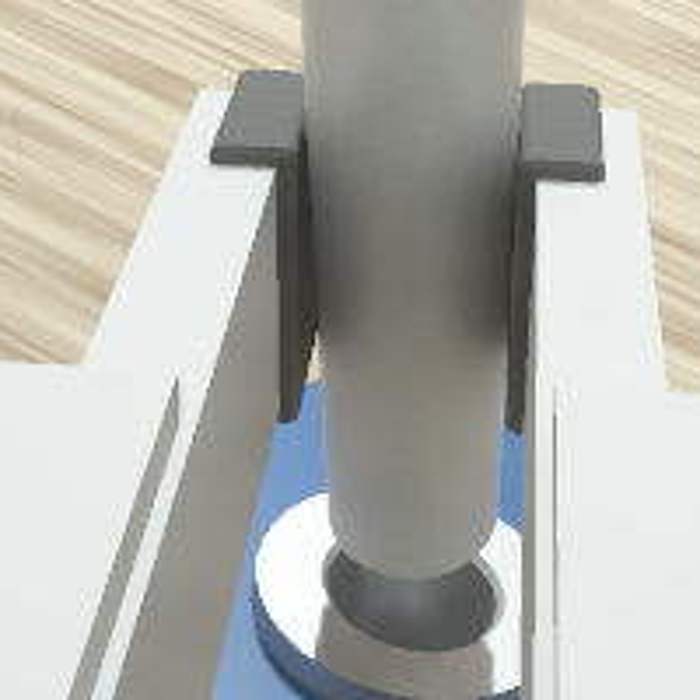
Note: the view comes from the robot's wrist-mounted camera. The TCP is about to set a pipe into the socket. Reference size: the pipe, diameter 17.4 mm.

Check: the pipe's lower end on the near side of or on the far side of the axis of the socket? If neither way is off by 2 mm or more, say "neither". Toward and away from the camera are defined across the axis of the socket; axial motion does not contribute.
neither
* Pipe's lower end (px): x=413, y=506
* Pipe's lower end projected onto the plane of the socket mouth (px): x=393, y=584
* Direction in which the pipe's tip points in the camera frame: [-0.04, 0.72, 0.69]
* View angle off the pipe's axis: 36 degrees
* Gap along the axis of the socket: 10.3 mm
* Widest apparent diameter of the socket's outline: 173 px
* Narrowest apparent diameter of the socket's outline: 112 px
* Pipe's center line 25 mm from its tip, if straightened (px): x=466, y=301
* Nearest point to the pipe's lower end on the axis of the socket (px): x=434, y=508
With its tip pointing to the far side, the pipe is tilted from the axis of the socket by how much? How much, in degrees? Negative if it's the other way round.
+18
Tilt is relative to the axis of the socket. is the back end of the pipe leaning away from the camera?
no
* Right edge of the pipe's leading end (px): x=497, y=520
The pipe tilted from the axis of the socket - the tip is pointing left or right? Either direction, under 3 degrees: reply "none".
Right
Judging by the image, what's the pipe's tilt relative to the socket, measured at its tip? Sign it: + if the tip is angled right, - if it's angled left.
9°
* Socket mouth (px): x=413, y=585
